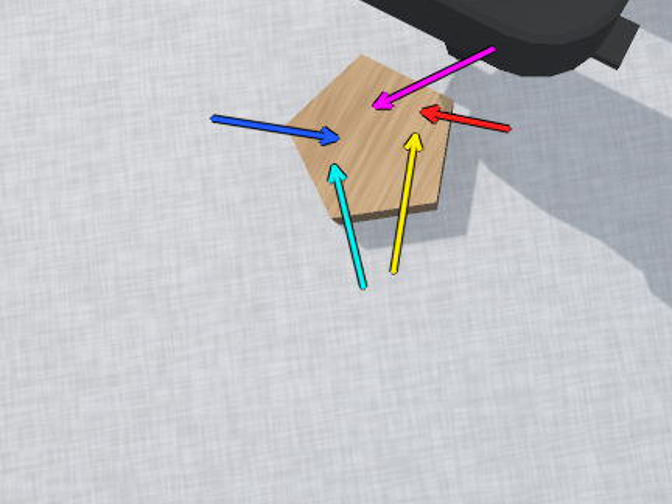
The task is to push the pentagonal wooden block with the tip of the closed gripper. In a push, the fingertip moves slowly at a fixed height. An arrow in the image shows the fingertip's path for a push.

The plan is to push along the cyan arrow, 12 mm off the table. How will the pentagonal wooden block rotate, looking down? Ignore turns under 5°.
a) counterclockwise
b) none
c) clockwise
c
